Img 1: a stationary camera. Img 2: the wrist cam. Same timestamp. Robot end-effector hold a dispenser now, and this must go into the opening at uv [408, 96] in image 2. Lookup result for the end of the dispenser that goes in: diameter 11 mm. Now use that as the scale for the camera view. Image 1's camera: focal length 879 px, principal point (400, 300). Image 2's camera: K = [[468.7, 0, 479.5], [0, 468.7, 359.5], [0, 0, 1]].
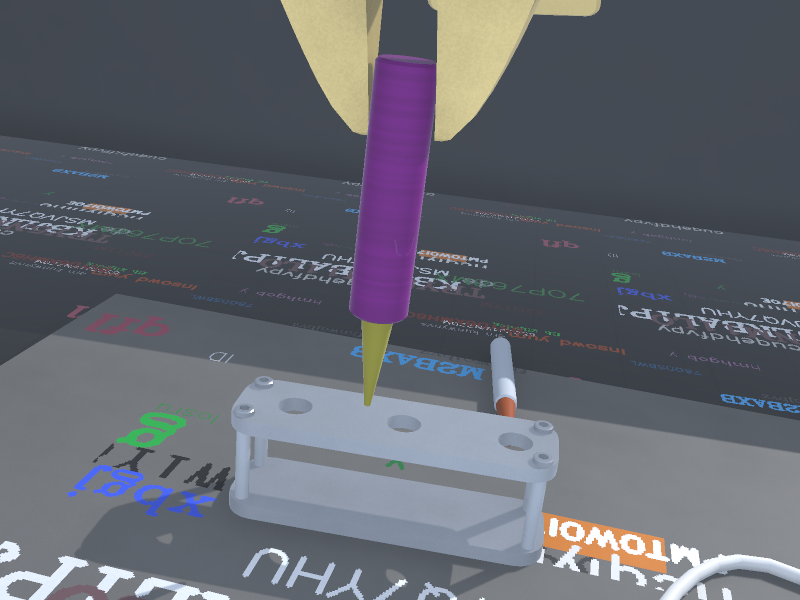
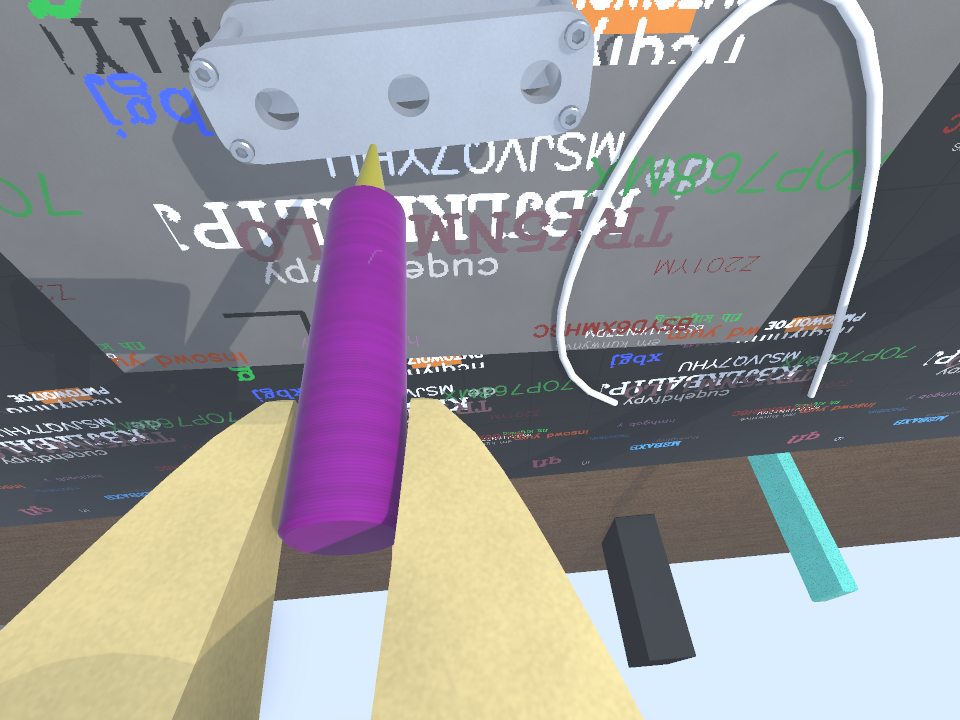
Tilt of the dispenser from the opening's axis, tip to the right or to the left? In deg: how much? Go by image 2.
Left, 1.3°
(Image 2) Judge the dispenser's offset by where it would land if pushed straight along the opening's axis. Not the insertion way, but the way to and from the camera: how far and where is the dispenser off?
12.1 mm too far from the camera
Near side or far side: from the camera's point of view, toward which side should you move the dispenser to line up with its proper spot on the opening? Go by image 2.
Near side
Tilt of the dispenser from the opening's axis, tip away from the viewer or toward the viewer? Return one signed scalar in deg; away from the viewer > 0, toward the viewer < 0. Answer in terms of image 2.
0.4
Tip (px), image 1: (367, 404)
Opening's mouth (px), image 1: (404, 423)
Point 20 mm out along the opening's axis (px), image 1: (409, 371)
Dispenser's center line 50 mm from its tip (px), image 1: (383, 264)
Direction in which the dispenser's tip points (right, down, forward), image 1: [-0.12, 0.92, 0.36]
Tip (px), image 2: (373, 147)
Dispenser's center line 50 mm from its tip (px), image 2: (364, 260)
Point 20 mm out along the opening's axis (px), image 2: (407, 130)
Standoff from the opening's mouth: 9.8 mm
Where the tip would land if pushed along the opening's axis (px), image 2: (375, 130)
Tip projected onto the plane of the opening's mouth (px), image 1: (364, 430)
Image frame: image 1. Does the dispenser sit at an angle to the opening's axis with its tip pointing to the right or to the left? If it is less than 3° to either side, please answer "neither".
neither
